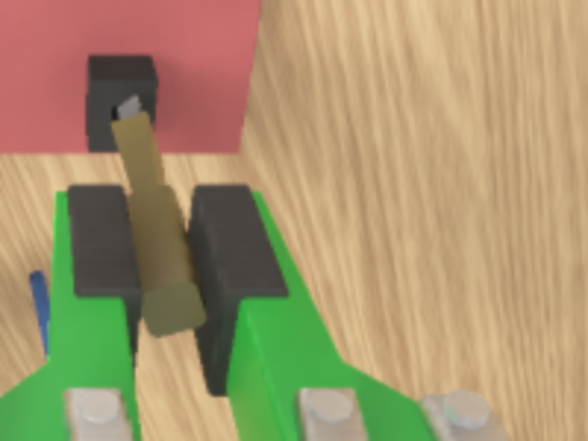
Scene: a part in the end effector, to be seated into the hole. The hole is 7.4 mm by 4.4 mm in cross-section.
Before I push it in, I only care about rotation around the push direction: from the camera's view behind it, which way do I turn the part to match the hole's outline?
Clockwise

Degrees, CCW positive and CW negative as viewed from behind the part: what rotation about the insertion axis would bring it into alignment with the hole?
-21°

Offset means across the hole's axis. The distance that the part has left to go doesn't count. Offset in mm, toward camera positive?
1.7 mm

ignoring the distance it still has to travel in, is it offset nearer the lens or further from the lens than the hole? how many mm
nearer the lens, 1.7 mm

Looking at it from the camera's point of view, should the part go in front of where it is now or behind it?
behind

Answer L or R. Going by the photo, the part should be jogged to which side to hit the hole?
L

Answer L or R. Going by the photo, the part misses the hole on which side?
R

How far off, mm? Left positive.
-1.8 mm
